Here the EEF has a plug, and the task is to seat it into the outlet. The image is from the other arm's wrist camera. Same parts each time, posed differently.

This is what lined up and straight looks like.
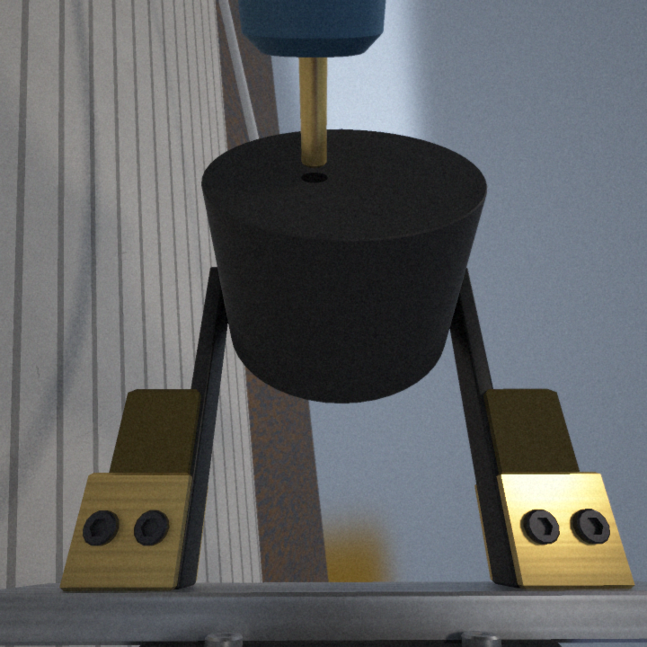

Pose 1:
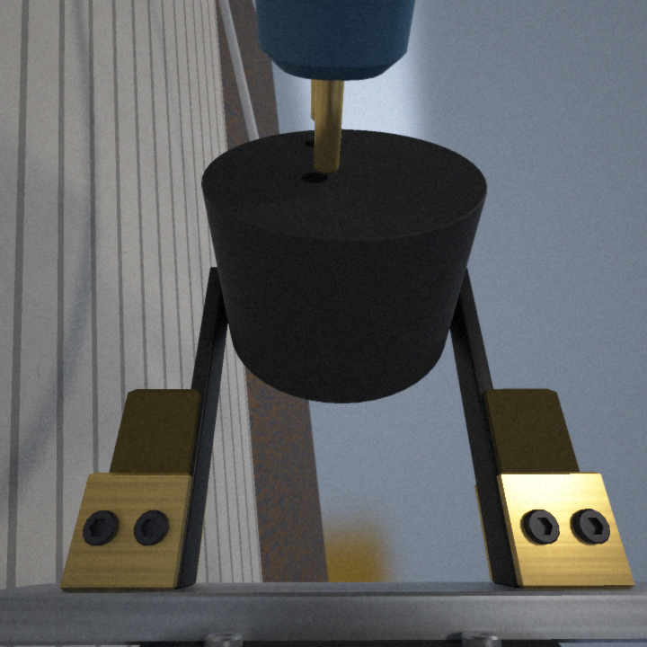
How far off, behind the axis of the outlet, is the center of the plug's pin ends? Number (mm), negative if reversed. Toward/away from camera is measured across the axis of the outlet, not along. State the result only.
-1.1

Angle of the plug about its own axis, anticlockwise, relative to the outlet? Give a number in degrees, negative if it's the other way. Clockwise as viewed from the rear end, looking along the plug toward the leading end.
2.8

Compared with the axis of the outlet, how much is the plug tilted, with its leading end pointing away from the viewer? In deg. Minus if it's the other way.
9.5
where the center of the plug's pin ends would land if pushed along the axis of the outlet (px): x=323, y=161
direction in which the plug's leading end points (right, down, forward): [-0.03, 0.64, 0.77]

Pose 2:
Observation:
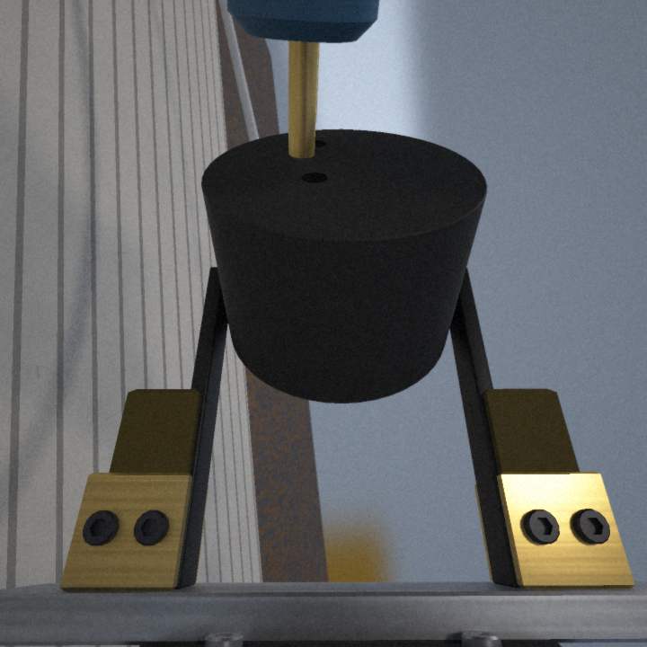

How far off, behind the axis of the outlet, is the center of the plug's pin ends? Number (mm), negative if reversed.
-1.9

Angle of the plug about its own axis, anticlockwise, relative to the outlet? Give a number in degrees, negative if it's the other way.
-0.7

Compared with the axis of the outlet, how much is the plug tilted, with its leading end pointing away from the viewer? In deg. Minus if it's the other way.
0.1
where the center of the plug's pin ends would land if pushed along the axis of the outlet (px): x=304, y=162
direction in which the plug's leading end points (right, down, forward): [-0.05, 0.75, 0.66]

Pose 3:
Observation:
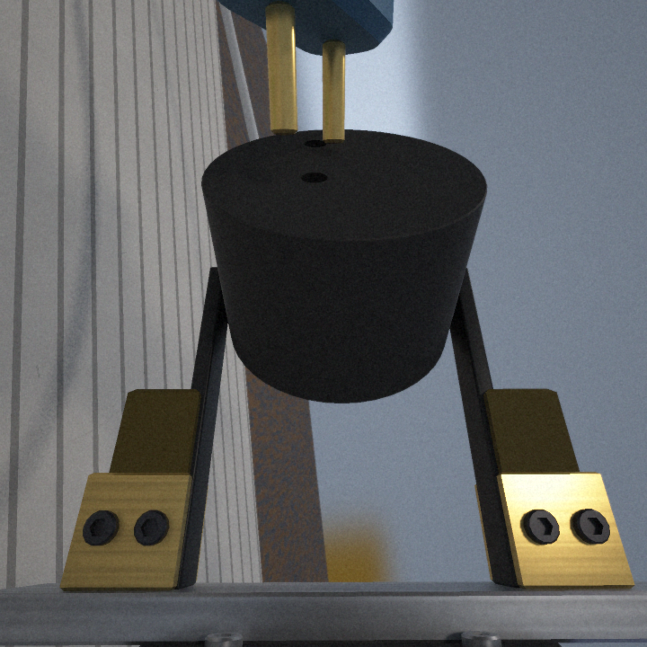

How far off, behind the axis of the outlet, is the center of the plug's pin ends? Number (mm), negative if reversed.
-4.9

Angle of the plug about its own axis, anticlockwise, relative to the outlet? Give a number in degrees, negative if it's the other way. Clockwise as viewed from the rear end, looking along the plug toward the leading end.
-26.4

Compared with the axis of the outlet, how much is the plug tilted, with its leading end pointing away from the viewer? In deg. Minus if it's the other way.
-21.8
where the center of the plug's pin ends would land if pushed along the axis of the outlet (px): x=312, y=168
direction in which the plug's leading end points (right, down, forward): [0.01, 0.94, 0.33]

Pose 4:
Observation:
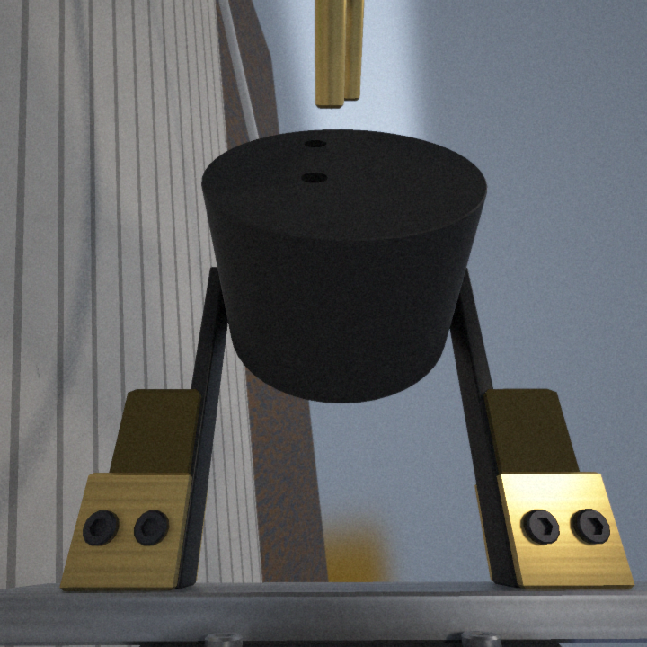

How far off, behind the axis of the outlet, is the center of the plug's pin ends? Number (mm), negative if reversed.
-6.0

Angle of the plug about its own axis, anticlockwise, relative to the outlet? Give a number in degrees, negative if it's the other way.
-11.9

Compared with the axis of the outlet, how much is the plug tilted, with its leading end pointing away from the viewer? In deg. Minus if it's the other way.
-9.3
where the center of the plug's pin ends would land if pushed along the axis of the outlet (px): x=338, y=170
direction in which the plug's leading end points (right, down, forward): [-0.01, 0.85, 0.52]

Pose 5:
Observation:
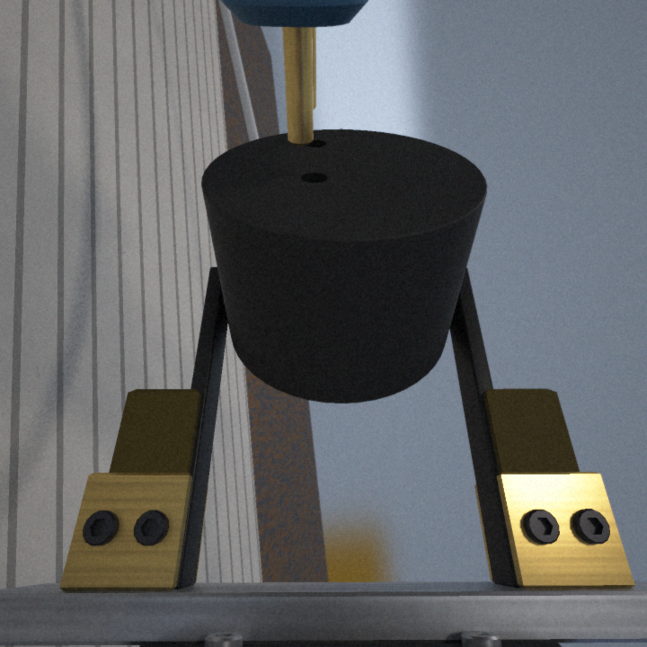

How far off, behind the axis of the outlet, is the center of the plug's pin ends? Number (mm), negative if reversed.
0.6

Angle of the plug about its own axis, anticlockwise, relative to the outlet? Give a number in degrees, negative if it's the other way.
-1.1

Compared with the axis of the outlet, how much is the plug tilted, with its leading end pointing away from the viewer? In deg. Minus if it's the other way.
2.2
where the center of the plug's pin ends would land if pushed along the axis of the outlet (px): x=304, y=158
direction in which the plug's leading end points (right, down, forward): [-0.01, 0.73, 0.68]

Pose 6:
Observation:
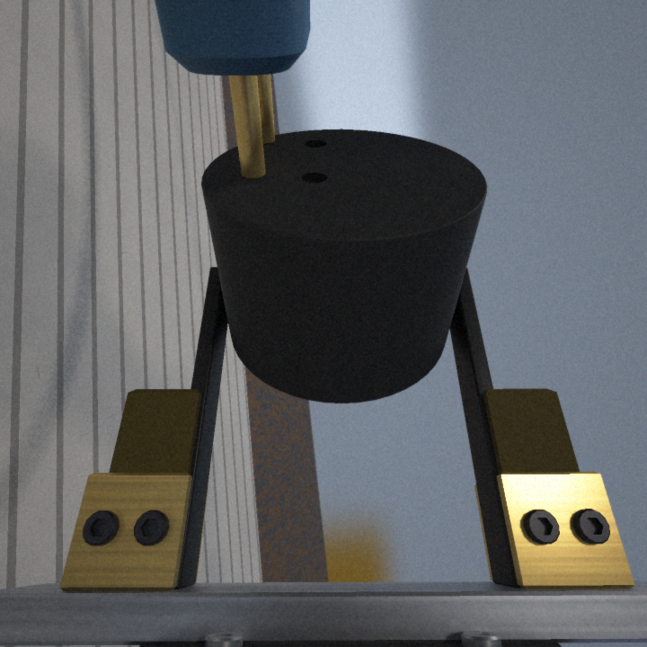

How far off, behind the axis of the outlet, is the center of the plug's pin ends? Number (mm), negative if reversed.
1.1

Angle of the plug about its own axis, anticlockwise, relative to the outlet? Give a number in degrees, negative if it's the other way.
-0.4

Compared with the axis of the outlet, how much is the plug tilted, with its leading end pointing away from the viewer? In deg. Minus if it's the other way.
0.0
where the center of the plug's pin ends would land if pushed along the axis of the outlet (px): x=260, y=158
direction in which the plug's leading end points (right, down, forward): [0.00, 0.76, 0.66]

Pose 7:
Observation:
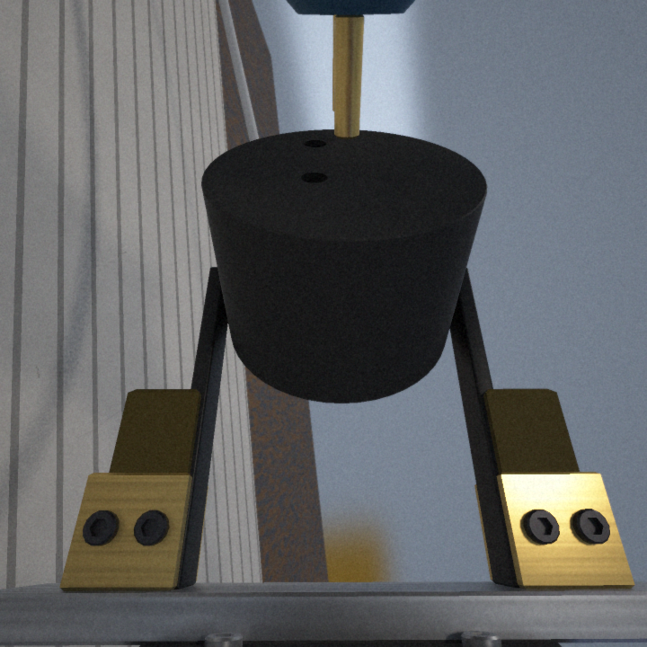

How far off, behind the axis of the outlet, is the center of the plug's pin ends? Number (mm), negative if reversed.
2.2

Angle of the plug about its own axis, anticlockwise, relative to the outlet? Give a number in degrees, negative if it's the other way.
-0.4

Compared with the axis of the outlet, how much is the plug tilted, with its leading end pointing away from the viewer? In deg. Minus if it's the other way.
-2.3
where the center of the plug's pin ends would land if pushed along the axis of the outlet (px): x=343, y=155
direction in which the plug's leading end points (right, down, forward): [0.01, 0.78, 0.62]
